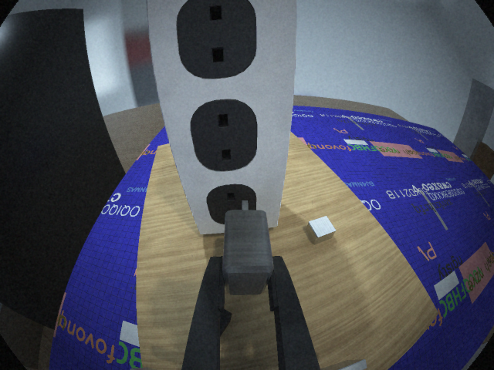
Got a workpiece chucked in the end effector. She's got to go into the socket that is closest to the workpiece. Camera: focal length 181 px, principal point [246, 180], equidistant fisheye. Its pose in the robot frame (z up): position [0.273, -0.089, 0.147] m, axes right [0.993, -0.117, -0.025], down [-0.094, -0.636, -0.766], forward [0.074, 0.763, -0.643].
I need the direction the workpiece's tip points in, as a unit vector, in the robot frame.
[0.08, 1.00, -0.04]
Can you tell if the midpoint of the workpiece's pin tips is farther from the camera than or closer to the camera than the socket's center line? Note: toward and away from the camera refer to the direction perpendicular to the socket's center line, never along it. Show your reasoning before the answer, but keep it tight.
Tip at [244, 213], socket at [232, 207]
Gap along the axis ≈ 4.5 mm
Pushed straight in, it lands at [243, 208]
Its miss has a component of 2.9 px farther from the camera
Scale that way ≈ 0.85 px/mm
Offset = 2.9 / 0.85 = 3.4 mm
Answer: farther
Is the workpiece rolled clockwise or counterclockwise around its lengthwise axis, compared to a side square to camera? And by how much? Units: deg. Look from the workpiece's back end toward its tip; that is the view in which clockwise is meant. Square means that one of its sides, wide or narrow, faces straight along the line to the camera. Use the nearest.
3 degrees clockwise
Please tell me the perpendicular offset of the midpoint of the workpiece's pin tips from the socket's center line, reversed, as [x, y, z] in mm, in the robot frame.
[-8.6, 0.0, 3.2]
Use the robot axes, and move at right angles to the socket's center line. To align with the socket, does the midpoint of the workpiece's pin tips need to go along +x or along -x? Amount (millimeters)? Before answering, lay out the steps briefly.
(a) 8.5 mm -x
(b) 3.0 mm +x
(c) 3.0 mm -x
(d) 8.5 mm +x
Move right ≈ -8.5 mm, along [1.00, 0.00, 0.01]
Move farther from the camera ≈ -3.4 mm, along [0.01, 0.00, -1.00]
x: -8.5 × 1.0 + -3.4 × 0.01 = -8.5 mm
Answer: a
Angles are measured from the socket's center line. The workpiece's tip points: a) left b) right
b
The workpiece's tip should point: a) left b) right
a
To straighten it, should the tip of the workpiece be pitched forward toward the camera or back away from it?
The tip should be pitched forward toward the camera.
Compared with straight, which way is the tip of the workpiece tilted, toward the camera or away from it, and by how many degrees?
Away from the camera, 2°
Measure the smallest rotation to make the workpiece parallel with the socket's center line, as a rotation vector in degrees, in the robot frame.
[2, 0, 5]
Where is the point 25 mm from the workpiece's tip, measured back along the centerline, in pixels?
[245, 240]
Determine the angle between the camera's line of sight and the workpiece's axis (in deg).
48
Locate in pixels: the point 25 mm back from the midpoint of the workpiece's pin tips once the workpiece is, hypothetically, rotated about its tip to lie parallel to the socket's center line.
[248, 241]
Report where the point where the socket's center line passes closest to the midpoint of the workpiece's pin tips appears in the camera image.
[232, 211]
